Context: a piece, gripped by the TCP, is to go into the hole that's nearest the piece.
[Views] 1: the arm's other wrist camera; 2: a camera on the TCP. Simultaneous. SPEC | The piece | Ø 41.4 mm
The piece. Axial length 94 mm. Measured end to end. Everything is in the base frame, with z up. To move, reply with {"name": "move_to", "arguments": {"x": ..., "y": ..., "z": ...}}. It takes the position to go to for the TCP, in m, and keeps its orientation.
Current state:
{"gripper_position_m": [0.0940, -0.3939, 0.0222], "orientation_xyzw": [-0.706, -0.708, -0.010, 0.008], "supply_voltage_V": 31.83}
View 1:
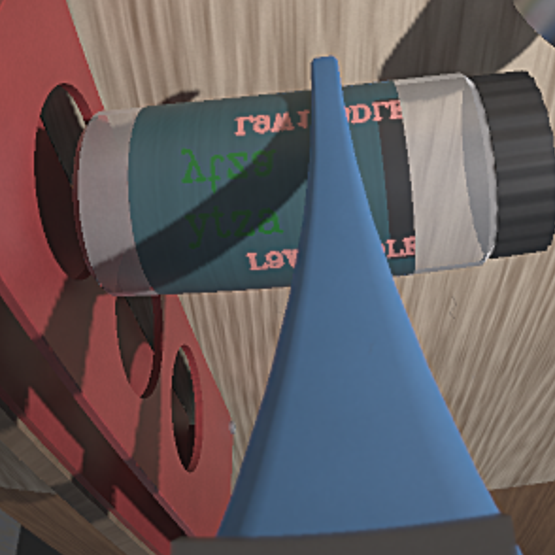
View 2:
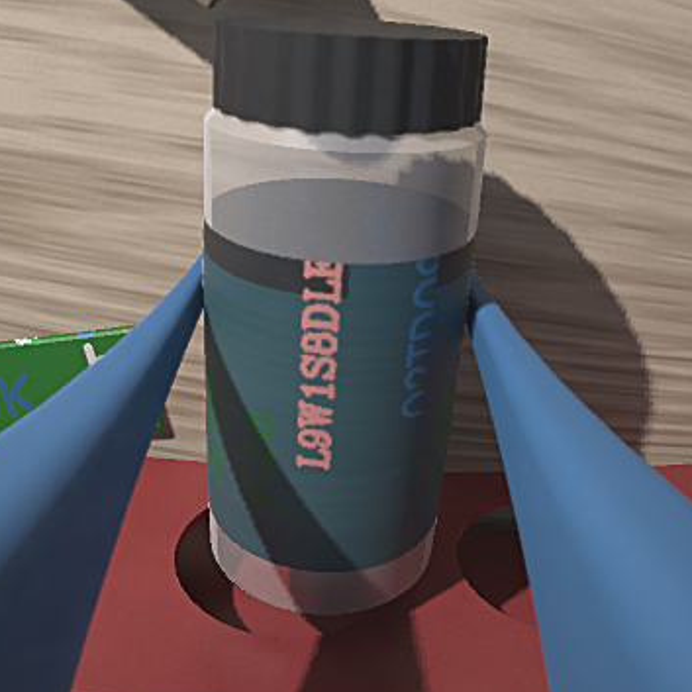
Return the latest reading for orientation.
[-0.706, -0.708, -0.010, 0.008]

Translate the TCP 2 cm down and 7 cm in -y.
{"name": "move_to", "arguments": {"x": 0.0940, "y": -0.4639, "z": 0.0022}}
